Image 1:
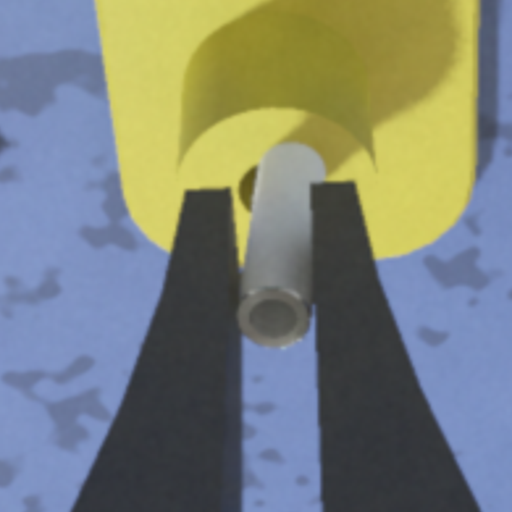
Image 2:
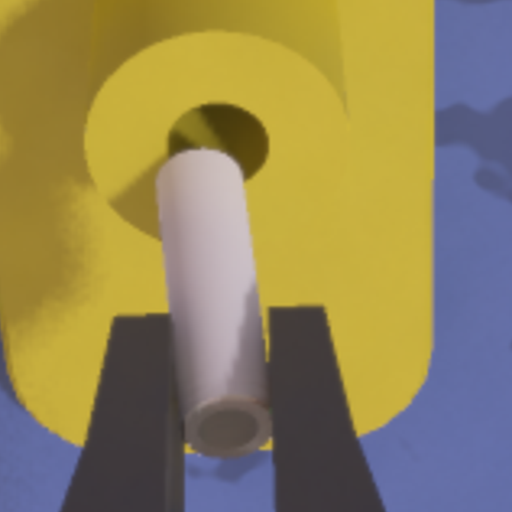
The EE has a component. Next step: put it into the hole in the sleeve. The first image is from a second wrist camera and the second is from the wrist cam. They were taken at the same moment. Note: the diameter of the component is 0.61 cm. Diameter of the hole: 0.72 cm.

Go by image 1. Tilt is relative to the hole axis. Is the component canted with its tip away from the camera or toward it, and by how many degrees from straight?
Tip away from the camera, 7°

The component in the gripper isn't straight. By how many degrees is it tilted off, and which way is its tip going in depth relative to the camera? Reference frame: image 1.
7°, tip away from the camera

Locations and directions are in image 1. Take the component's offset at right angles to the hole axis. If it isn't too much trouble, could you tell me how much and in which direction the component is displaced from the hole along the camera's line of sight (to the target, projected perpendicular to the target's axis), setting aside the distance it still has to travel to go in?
3 mm toward the camera

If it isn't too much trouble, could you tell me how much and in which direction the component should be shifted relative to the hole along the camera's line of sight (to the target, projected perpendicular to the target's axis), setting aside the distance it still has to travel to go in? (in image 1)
3 mm away from the camera

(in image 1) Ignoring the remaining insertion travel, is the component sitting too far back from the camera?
No.

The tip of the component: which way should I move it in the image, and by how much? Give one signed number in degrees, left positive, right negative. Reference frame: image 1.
4°

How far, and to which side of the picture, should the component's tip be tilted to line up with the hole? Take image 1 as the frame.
4° to the left

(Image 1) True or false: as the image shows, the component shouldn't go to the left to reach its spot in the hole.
False

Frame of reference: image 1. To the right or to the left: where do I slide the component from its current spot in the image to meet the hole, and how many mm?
To the left, 1 mm
